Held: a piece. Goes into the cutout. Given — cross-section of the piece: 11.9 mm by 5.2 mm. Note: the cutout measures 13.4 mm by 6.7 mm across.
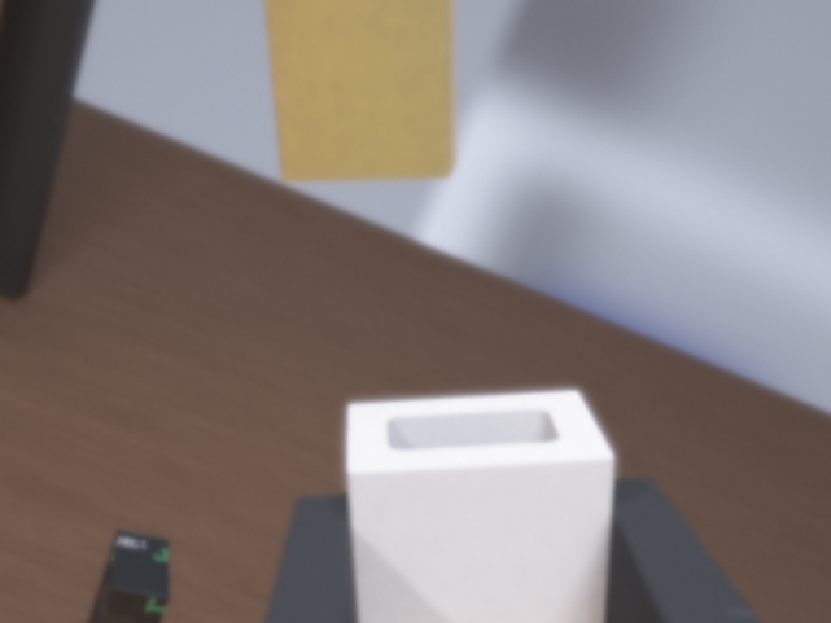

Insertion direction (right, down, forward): [0.07, 0.90, 0.44]
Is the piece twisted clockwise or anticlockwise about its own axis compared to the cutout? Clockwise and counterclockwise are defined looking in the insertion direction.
Clockwise
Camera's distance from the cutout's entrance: 7.6 cm
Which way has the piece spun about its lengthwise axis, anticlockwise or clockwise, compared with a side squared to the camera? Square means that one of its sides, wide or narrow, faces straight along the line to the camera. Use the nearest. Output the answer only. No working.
Clockwise
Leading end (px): (369, 172)
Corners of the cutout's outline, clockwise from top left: (385, 416), (547, 407), (564, 442), (387, 452)
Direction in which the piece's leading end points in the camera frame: [0.07, 0.88, 0.46]
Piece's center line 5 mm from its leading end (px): (365, 98)
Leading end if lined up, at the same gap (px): (468, 167)
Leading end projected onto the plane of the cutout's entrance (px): (383, 431)
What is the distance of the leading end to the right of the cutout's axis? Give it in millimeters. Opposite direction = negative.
-7
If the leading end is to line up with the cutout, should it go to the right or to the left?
Right
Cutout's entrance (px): (470, 429)
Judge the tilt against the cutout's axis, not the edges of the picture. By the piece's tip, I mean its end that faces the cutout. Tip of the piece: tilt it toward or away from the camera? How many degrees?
Toward, 1.6°
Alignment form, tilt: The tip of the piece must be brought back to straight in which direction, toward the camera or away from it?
The tip must be brought back 1.6° toward the camera.
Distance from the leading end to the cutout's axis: 7 mm
